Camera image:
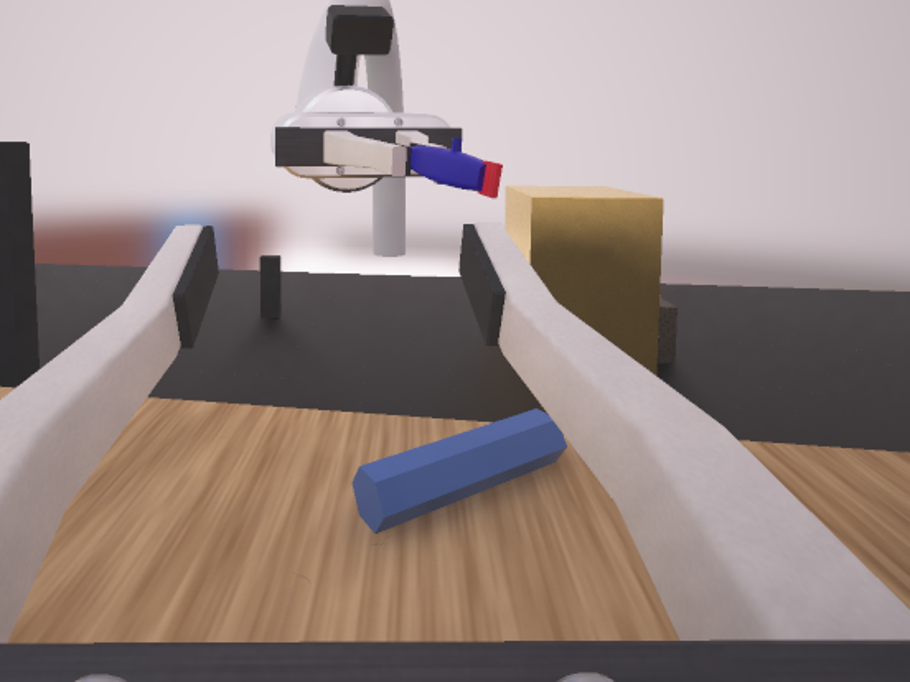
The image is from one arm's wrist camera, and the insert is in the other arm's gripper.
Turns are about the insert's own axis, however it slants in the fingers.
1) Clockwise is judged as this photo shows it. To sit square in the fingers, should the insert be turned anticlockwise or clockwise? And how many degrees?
Anticlockwise, 7°
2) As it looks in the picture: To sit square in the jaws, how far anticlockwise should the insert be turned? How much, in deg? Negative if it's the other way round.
7
